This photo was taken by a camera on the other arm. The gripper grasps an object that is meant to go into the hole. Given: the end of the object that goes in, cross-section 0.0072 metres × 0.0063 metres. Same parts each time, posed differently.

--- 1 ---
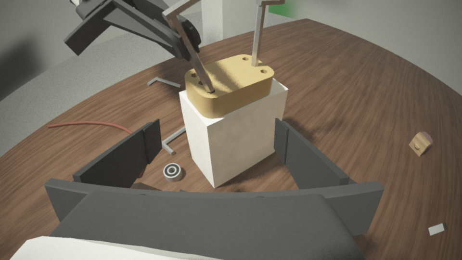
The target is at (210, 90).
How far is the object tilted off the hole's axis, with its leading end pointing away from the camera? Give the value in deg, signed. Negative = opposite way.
+12
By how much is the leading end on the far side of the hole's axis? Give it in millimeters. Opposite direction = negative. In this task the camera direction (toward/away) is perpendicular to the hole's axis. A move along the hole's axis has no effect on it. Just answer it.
+0.1
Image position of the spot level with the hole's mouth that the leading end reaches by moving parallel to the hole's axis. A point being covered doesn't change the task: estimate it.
(210, 90)

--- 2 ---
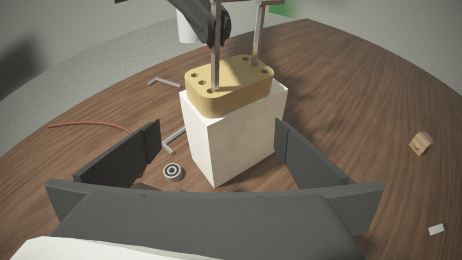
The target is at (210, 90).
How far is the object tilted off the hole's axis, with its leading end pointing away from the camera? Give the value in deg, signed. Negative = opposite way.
+1
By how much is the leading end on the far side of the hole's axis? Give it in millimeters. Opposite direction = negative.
+1.5
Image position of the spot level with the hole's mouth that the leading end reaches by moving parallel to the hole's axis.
(215, 89)

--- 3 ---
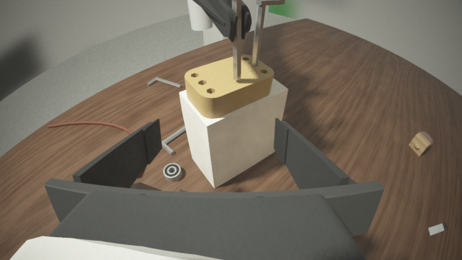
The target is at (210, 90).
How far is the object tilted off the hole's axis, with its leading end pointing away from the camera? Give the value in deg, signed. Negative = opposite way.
+4
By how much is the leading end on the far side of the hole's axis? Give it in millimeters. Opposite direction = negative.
+14.5
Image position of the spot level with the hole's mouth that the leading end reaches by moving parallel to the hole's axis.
(236, 81)

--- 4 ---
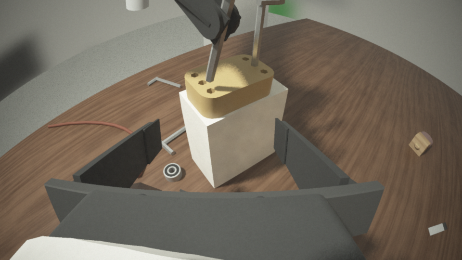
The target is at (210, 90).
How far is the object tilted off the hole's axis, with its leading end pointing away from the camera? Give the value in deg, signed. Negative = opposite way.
+11
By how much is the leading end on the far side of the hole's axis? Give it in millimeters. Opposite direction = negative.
+2.6
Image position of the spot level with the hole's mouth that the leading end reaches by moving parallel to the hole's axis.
(209, 89)

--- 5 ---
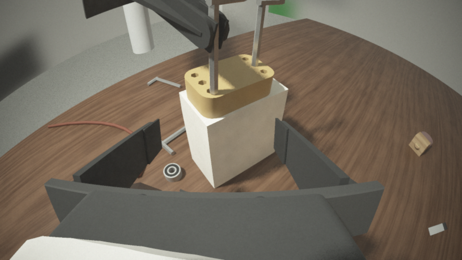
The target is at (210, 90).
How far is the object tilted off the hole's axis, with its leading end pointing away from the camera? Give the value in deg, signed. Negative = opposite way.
0
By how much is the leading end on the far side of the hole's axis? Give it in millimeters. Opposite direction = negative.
-2.7
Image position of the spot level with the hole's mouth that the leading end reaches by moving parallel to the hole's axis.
(213, 92)

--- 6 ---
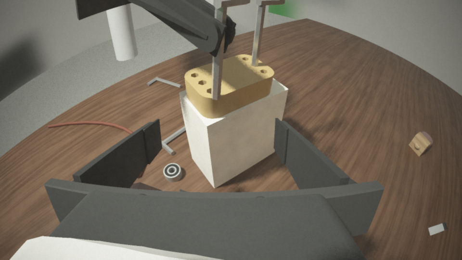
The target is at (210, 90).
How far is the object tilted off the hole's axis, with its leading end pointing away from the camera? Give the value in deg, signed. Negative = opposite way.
-2
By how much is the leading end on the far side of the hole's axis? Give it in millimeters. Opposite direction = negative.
-9.4
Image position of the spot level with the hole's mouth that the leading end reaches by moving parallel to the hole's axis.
(215, 98)

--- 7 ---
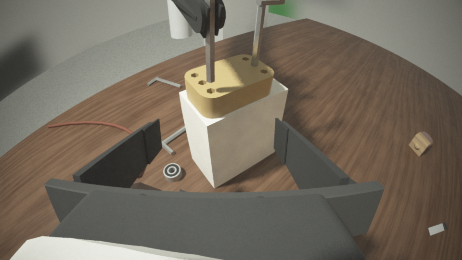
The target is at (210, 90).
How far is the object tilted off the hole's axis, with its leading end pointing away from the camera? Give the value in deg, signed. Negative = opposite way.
0
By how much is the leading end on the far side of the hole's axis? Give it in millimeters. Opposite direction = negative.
-0.1
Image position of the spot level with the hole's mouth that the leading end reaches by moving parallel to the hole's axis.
(210, 90)
